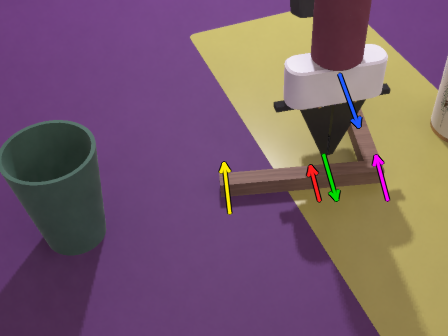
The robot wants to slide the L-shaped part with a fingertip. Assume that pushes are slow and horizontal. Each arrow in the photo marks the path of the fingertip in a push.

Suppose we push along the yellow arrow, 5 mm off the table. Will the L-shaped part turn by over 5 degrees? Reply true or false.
true
